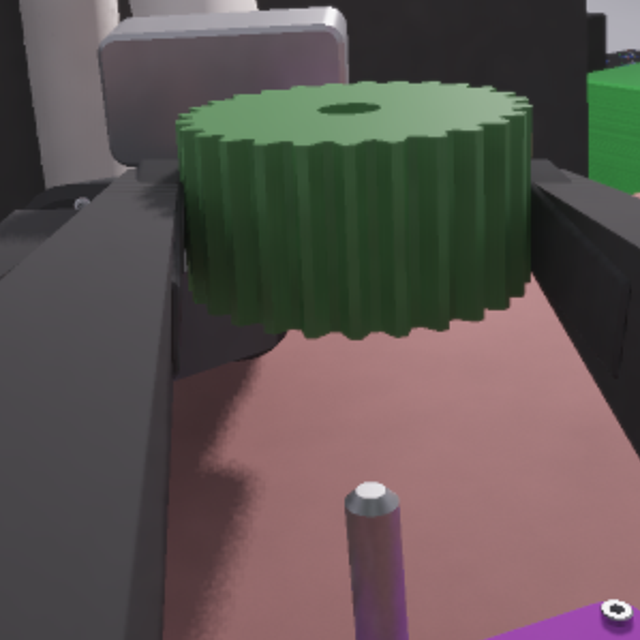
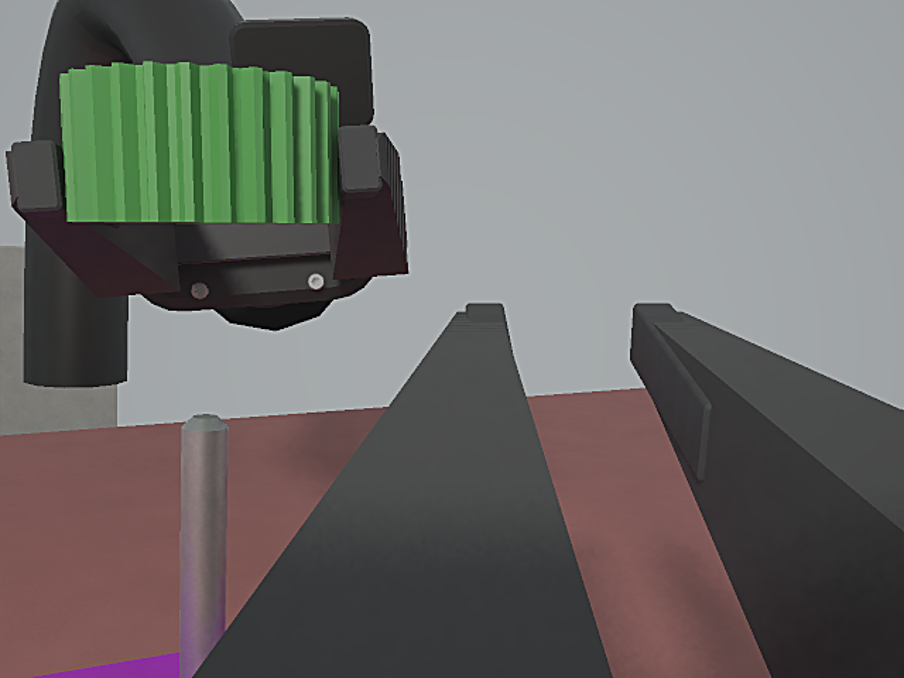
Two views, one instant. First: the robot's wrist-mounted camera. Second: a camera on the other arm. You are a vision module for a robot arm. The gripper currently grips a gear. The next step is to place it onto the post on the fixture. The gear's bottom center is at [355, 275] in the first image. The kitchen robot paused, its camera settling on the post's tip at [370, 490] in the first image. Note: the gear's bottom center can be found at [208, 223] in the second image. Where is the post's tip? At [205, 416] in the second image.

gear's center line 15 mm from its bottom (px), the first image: [351, 162]
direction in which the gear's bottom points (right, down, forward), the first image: [0.07, 0.96, 0.25]
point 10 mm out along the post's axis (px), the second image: [205, 357]
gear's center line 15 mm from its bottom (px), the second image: [206, 130]
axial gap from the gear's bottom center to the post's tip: 32.1 mm
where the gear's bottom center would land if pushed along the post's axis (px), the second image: [206, 414]
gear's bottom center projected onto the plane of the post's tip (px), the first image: [372, 496]
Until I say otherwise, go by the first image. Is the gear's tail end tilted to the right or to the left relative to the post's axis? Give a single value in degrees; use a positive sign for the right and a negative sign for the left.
2
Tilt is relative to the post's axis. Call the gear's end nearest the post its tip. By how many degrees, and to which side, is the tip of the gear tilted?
2° to the left
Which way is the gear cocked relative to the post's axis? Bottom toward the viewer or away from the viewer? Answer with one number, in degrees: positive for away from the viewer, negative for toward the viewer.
-1
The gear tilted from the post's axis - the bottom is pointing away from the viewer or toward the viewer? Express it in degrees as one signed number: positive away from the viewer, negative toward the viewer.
-1
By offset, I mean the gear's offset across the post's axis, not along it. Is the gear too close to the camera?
Yes.
